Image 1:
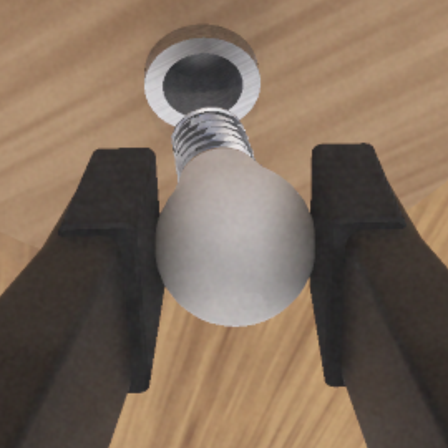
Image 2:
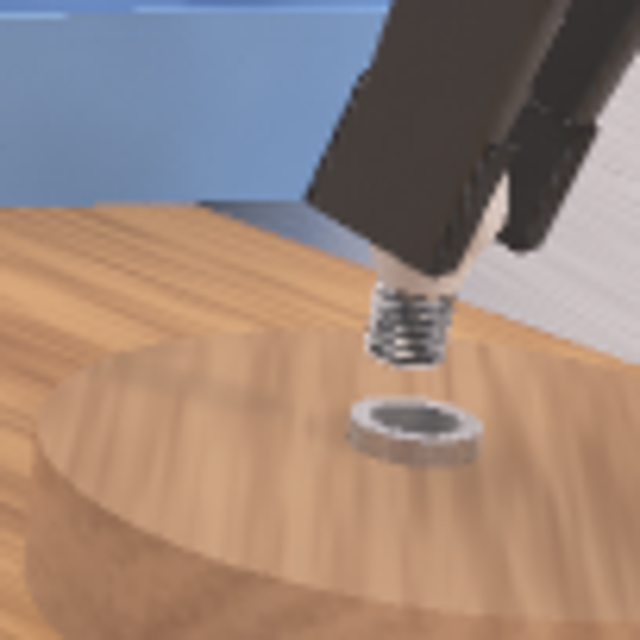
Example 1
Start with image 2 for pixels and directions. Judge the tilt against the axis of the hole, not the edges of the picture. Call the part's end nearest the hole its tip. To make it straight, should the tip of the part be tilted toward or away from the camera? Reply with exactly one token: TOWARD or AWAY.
TOWARD
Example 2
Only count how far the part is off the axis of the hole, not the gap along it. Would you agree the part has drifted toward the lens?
No
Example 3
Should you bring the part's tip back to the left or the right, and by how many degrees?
The right, 3°
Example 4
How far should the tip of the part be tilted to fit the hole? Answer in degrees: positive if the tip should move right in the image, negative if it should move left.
+3°
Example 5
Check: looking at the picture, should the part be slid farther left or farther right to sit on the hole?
Farther right
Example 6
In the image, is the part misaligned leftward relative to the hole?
Yes
